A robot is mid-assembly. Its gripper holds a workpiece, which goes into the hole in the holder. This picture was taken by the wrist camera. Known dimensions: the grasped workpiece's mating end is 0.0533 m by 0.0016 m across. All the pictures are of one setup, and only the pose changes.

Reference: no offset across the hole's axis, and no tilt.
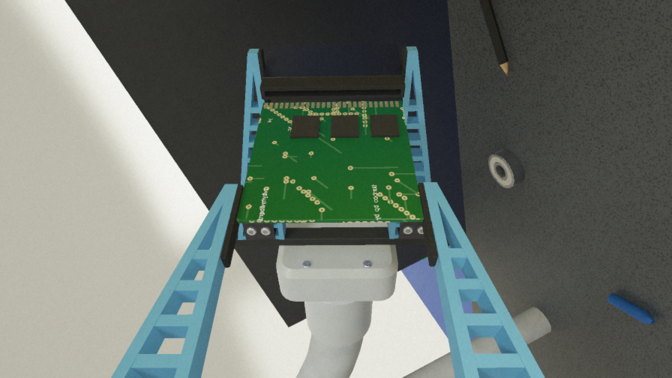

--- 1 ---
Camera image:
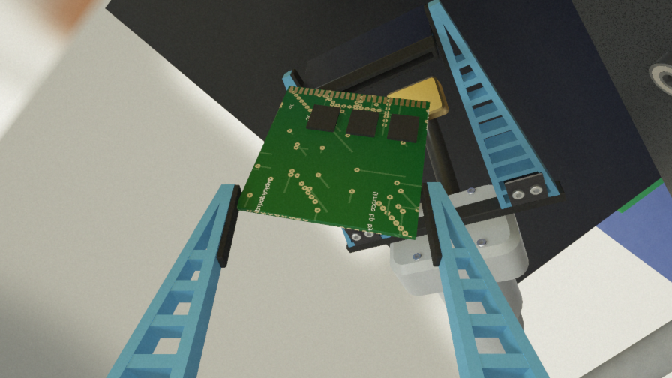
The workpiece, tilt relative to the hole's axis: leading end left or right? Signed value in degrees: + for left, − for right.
-9

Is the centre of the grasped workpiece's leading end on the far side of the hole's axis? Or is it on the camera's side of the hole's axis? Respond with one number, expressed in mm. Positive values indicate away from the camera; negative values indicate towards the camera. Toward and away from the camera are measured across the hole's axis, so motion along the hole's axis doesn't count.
0
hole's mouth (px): (364, 84)
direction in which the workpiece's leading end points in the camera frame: [0.21, -0.79, 0.58]

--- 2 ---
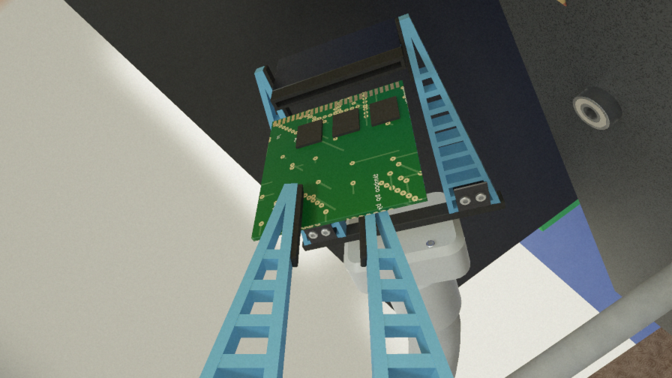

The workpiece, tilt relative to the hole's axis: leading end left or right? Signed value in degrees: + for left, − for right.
0

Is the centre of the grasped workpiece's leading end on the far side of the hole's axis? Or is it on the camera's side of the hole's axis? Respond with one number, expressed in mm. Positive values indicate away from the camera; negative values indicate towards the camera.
0
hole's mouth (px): (335, 85)
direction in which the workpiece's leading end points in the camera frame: [0.00, -0.74, 0.68]

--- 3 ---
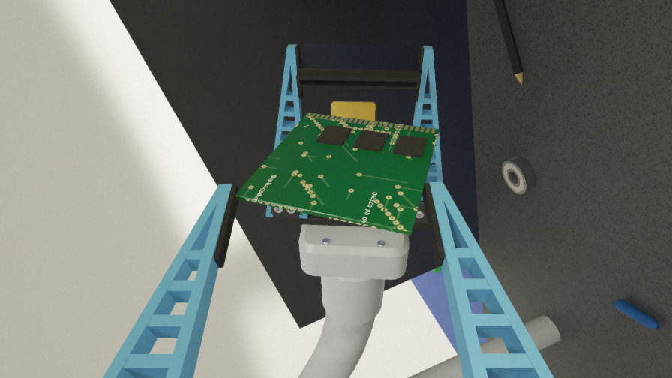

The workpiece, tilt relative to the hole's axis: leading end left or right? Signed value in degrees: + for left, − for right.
-15

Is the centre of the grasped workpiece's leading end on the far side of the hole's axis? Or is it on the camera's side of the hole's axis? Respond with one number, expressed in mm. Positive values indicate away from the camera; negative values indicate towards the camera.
-4
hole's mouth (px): (357, 83)
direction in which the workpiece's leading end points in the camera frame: [0.33, -0.58, 0.74]

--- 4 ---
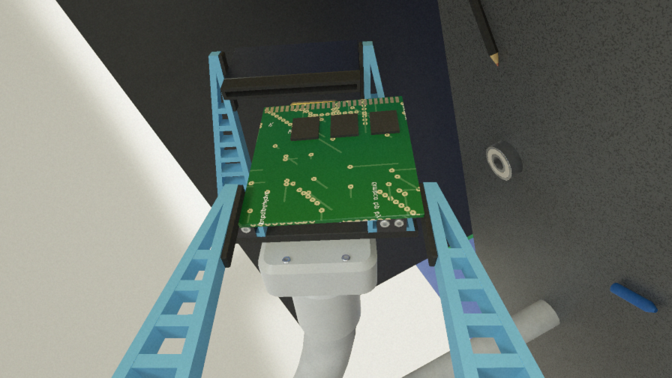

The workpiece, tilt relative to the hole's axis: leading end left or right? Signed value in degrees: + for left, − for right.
0

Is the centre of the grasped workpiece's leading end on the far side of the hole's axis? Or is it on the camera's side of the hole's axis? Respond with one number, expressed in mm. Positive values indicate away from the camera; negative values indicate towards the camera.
-4
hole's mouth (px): (290, 90)
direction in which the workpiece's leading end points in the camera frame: [0.01, -0.74, 0.68]

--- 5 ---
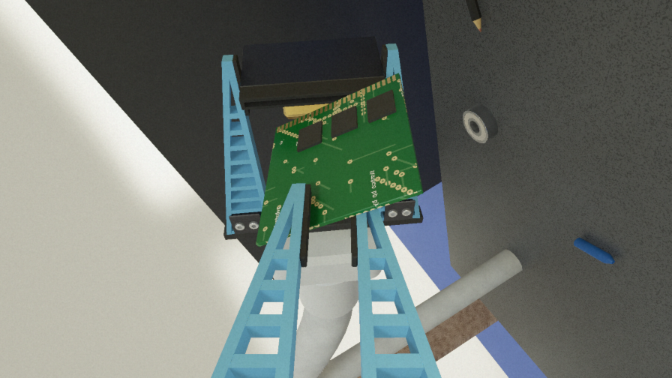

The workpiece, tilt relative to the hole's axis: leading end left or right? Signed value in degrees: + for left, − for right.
-5
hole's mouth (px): (314, 99)
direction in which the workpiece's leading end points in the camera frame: [0.01, -0.74, 0.68]
